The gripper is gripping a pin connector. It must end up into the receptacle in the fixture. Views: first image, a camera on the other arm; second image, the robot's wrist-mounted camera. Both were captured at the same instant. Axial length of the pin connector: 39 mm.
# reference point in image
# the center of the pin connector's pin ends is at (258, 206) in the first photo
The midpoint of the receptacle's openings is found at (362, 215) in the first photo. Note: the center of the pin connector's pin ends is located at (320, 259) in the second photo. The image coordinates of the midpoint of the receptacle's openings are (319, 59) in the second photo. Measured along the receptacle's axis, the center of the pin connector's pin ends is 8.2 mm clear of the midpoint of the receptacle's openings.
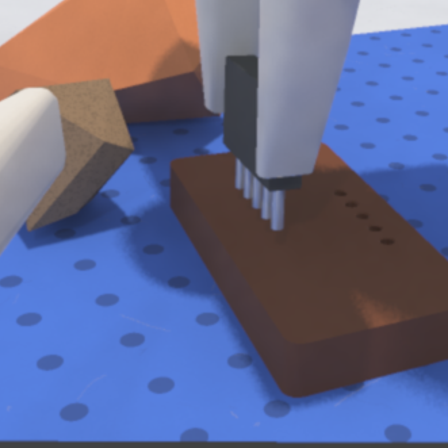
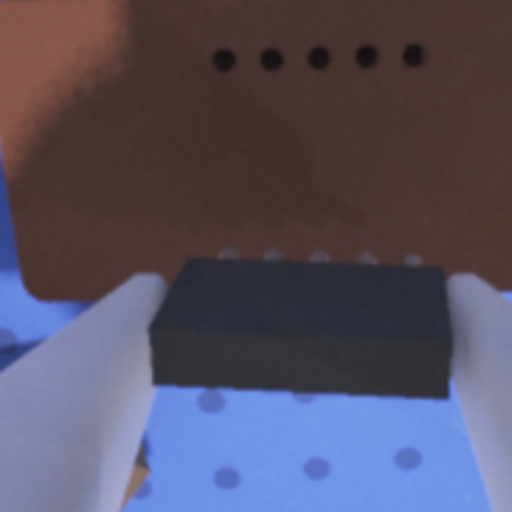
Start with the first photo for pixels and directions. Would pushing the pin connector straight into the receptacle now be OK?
No. Tilt the pin connector's tail end 6° closer to the camera, pivoting on its leading end. Move the pin connector 30.4 mm right and 13.2 mm farther from the camera. Then guide it straight in.
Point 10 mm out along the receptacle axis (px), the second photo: (319, 71)
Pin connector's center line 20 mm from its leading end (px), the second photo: (310, 307)
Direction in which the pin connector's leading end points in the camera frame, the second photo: [0.10, -0.36, 0.93]
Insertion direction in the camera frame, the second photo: [0.00, -0.40, 0.92]
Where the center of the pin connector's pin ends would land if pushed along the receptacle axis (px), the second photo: (319, 241)
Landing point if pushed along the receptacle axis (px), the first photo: (257, 232)

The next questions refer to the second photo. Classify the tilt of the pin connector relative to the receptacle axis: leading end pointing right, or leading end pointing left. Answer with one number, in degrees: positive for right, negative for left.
+5

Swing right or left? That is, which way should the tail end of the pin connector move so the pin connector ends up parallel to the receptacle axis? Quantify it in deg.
5° right
